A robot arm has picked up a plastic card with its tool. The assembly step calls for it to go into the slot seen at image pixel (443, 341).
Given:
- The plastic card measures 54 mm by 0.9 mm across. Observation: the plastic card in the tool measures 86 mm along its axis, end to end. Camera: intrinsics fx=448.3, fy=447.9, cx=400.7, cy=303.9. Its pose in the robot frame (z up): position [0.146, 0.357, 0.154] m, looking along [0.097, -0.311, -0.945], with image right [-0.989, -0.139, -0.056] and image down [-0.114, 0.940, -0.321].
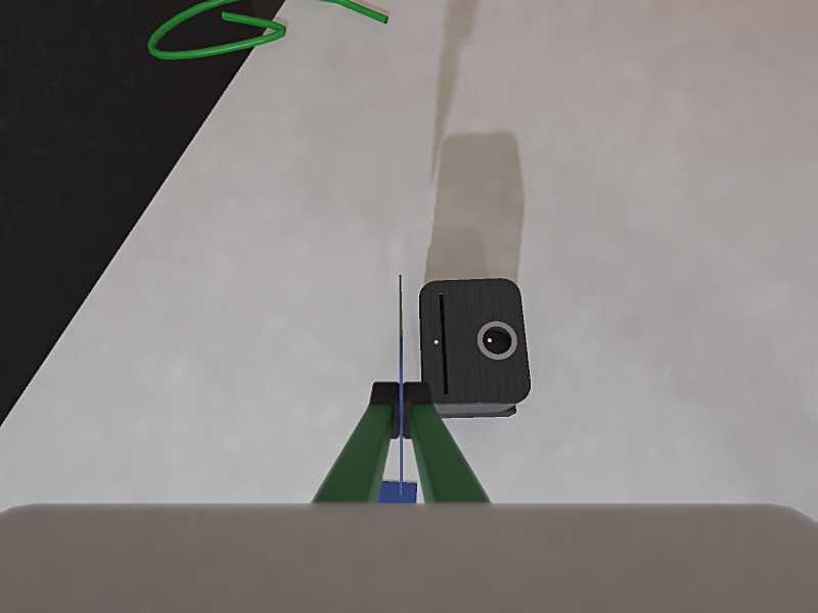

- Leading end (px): (400, 327)

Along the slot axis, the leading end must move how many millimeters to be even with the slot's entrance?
Can't tell exactly from nearly end-on: probably 0 to 26 mm. A look from the side would settle it.
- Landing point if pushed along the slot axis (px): (402, 338)

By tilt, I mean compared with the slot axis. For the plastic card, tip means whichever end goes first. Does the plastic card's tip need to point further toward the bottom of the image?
Yes

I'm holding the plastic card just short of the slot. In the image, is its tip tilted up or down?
Up

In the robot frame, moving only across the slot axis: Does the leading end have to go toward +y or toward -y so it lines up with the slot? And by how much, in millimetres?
-y, 1 mm

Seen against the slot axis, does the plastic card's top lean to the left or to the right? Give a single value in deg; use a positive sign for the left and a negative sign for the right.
-3

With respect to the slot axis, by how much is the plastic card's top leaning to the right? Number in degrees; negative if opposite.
3

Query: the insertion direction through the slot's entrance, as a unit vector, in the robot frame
[0.00, 0.00, -1.00]

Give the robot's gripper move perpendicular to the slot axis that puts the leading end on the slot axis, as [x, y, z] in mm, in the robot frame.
[-22.2, -1.1, 0.0]

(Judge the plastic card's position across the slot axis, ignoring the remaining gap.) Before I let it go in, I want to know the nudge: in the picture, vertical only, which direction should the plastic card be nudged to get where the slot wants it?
Down
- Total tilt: 36°
